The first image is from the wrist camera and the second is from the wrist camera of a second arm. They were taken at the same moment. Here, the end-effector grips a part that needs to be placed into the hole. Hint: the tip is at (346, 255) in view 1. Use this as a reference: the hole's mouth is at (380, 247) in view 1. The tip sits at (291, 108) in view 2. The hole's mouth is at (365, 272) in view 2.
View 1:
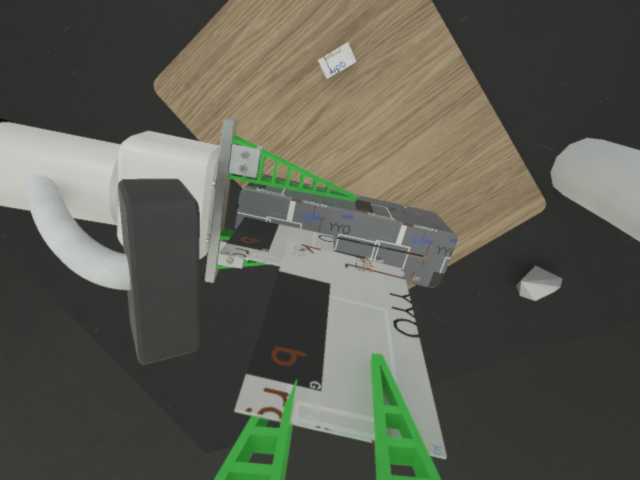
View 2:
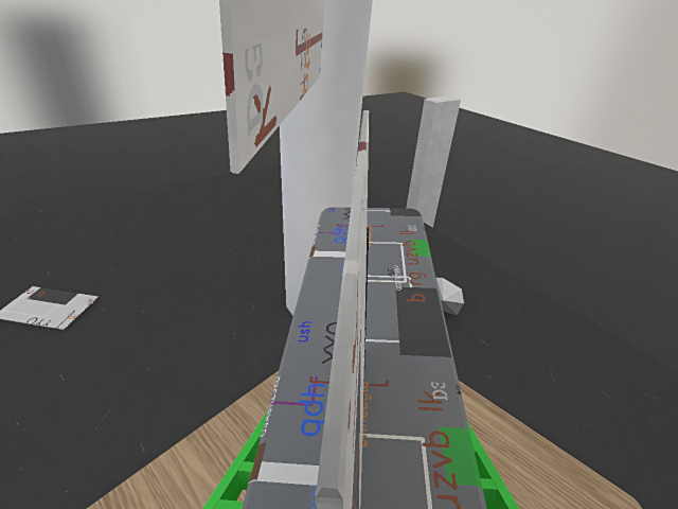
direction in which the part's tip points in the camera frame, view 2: [-0.10, 0.81, 0.57]

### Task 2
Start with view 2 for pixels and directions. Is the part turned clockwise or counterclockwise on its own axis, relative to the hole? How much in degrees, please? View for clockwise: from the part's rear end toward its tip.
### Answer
clockwise, 1.5 degrees

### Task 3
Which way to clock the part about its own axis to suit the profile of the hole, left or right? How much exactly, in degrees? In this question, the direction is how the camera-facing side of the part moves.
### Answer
right, 1.5 degrees

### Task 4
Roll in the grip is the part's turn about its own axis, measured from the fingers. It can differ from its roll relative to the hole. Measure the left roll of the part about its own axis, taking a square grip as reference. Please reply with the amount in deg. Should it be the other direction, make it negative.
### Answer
13.0
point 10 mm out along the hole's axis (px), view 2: (366, 243)

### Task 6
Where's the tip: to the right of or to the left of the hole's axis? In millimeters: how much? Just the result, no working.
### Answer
left, 14.4 mm
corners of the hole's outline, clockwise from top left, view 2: (365, 228), (369, 229), (365, 338), (360, 338)

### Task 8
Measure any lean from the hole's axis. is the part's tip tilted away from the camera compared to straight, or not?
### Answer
yes
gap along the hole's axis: 51.4 mm
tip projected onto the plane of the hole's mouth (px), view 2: (311, 339)

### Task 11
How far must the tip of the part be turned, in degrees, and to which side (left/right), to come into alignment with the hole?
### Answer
7.1 degrees, right

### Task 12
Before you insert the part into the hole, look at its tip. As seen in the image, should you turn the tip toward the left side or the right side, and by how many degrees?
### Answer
The right side, 7.1 degrees
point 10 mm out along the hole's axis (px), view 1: (383, 253)
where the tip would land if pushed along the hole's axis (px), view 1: (342, 219)
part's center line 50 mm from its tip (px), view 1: (344, 332)
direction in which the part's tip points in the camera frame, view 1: [0.08, -0.48, 0.88]

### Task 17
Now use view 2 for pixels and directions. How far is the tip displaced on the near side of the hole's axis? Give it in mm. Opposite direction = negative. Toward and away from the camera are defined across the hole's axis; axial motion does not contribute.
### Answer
25.9

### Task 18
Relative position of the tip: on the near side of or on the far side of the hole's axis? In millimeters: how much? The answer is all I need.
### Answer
near side, 25.9 mm
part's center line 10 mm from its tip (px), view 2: (293, 36)
